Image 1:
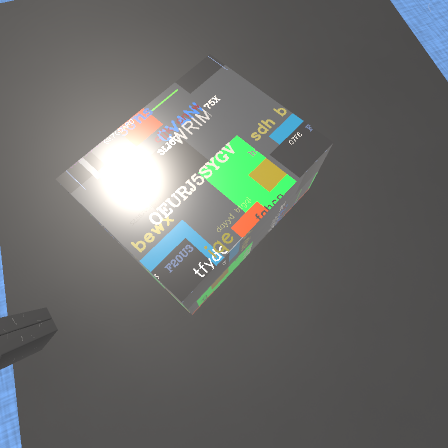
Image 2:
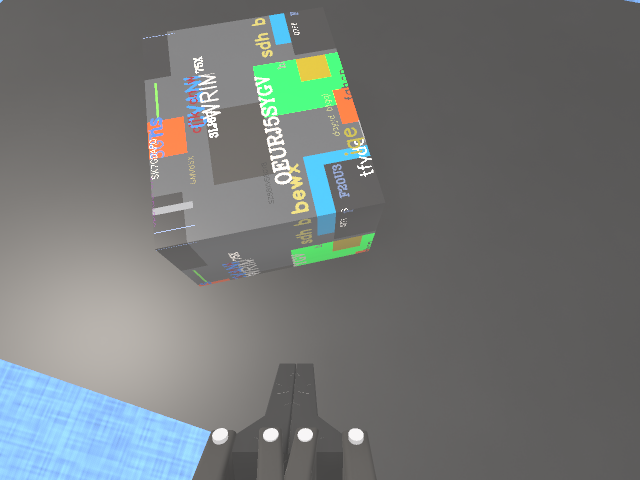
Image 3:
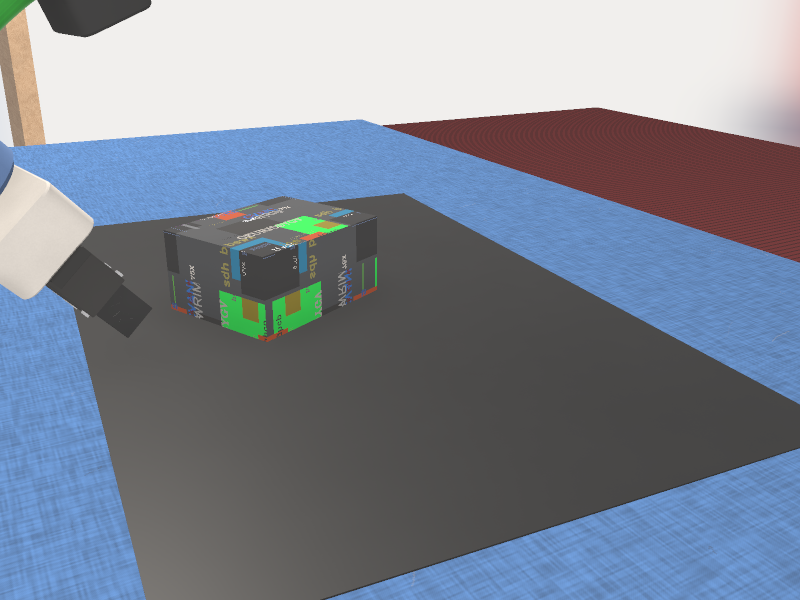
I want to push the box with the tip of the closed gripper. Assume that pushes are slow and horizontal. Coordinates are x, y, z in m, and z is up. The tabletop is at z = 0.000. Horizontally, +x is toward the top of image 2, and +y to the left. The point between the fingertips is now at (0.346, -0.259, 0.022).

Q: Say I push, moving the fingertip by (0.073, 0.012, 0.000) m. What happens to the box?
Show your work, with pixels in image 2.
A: The push goes from (296, 385) to (275, 221).
In image 2, it goes mostly up.
The center of mass is at (260, 148). Projected to the push's height, it's at (262, 154).
The push's line passes through the center of mass.
Pushing up, through the center of mass, slides it with almost no turn.
Answer: It slides along with almost no turn.
